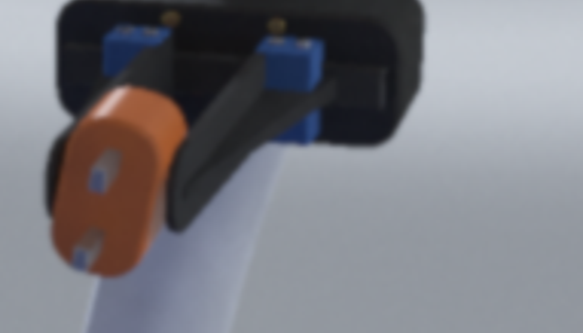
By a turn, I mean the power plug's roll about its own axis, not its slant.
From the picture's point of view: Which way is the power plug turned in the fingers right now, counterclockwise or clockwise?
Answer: Clockwise
